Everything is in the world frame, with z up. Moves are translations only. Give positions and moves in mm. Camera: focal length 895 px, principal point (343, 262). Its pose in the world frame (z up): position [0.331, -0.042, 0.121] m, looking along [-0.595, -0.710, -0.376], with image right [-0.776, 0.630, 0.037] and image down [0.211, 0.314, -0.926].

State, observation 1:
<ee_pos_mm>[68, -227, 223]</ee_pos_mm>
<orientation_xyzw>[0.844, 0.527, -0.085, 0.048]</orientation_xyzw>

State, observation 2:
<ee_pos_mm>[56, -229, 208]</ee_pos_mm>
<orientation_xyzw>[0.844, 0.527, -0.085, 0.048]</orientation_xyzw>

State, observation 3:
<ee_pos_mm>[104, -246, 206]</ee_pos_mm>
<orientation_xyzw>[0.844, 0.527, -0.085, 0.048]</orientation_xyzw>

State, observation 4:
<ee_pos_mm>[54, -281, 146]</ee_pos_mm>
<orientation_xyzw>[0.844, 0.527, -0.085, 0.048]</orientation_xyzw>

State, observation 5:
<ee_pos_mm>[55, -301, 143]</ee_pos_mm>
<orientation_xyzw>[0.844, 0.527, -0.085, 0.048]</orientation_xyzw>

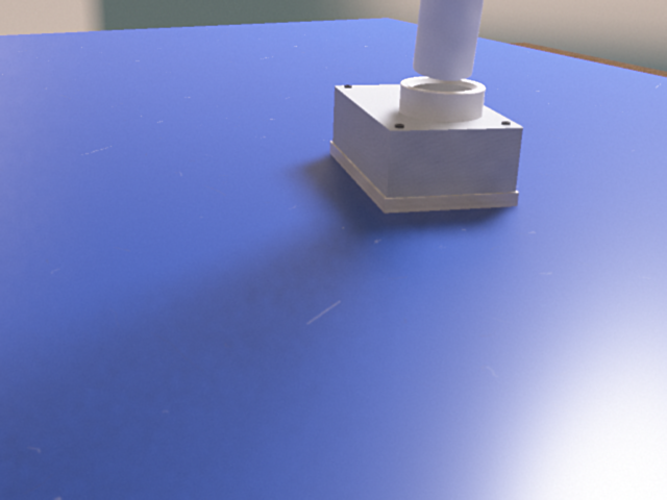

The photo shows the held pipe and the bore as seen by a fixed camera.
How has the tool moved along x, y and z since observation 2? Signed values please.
[-1, -72, -65]
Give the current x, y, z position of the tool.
[55, -301, 143]
